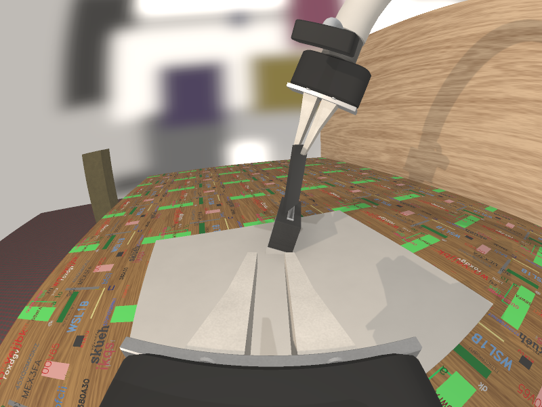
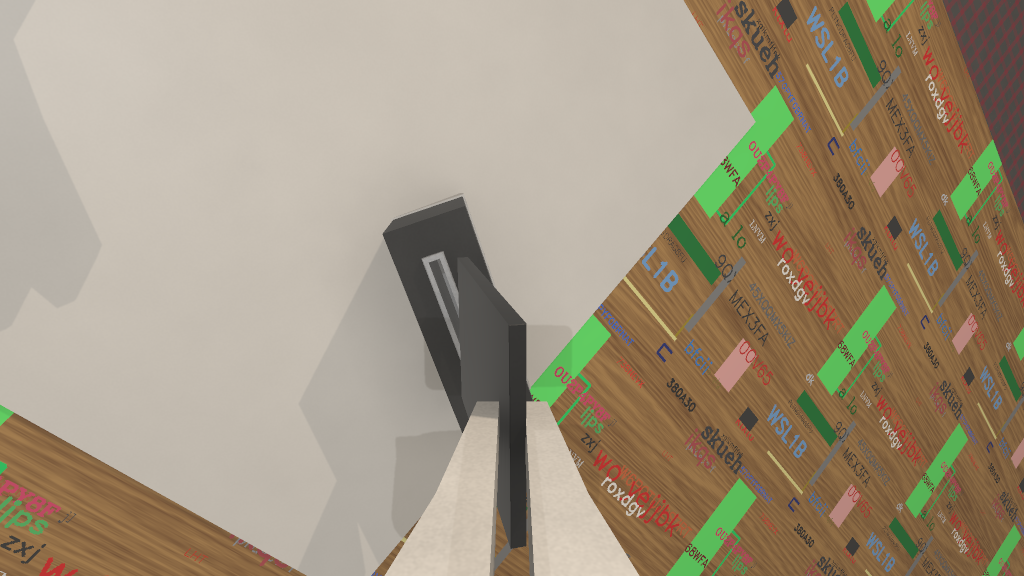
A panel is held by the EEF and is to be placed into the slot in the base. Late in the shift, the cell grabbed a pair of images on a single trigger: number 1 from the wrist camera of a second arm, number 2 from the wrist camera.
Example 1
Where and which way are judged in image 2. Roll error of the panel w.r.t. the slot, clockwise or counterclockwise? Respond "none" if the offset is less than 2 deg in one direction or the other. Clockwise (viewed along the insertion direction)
Clockwise
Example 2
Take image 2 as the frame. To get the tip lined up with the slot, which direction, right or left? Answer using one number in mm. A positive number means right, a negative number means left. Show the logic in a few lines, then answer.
Tip at (464, 329), slot at (459, 327)
Gap along the axis ≈ 3.8 mm
Pushed straight in, it lands at (464, 326)
Its miss has a component of 5.0 px right
Scale that way ≈ 2.56 px/mm
Offset = 5.0 / 2.56 = 2.0 mm
=> -2.0
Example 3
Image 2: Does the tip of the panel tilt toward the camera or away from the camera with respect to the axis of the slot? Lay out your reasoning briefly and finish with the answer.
Tip at (464, 329)
50 mm back along its center line: (488, 380)
If it were straight, that would be at (469, 386)
The difference has a component of 4.5 px toward the camera
At about 3.12 px/mm, that's 4.5 / 3.12 = 1.4 mm
Its rear end leans asin(1.4 / 50) = 2° that way, so its tip points away from the camera
=> Away
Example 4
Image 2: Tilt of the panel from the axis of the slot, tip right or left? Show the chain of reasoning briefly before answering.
Tip at (464, 329)
50 mm back along its center line: (488, 380)
If it were straight, that would be at (469, 386)
The difference has a component of 20.0 px right
At about 3.41 px/mm, that's 20.0 / 3.41 = 5.9 mm
Its rear end leans asin(5.9 / 50) = 7° that way, so its tip points left
=> Left
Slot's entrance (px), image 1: (291, 210)
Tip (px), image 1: (290, 207)
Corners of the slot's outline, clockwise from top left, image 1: (290, 203), (293, 204), (292, 218), (288, 217)
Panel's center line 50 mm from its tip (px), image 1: (296, 172)
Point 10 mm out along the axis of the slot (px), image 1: (293, 203)
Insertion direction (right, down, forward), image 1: [-0.25, 0.91, 0.34]
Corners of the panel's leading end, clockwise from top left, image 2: (457, 257), (467, 256), (471, 396), (461, 397)
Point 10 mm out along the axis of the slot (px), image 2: (459, 336)
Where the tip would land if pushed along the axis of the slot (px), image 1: (290, 210)
